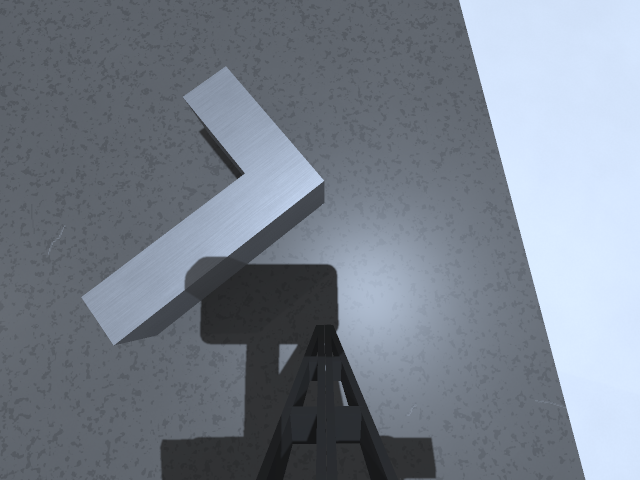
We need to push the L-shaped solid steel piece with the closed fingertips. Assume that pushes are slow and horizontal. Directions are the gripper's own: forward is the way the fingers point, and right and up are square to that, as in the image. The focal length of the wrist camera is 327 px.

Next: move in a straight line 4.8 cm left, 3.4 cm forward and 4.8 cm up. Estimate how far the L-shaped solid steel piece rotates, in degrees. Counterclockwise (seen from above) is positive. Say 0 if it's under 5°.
0
